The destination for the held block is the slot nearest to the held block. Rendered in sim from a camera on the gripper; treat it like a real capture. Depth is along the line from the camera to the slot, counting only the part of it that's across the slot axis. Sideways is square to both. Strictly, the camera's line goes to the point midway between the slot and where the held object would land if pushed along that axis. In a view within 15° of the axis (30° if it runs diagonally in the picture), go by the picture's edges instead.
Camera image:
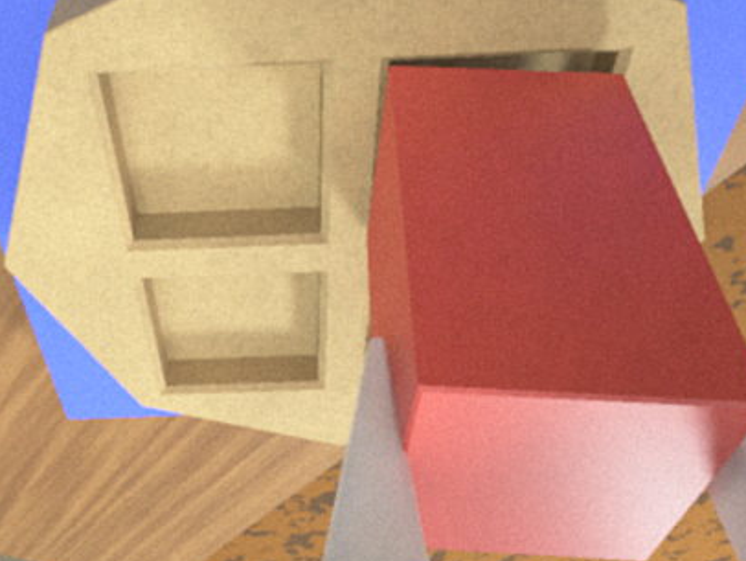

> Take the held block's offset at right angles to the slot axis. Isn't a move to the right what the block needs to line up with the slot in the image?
Yes

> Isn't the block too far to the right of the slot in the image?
No

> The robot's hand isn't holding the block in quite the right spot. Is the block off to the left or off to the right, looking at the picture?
It's off to the left.

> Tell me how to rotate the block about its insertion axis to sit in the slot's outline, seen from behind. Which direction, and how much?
Counterclockwise, 3 degrees

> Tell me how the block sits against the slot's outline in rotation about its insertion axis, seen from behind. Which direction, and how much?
Clockwise, 3 degrees

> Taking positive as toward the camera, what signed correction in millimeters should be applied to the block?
-1 mm

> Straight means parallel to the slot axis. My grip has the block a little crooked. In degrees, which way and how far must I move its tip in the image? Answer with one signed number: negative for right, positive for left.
4°

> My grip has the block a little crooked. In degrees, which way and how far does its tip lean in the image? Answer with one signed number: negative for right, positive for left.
-4°
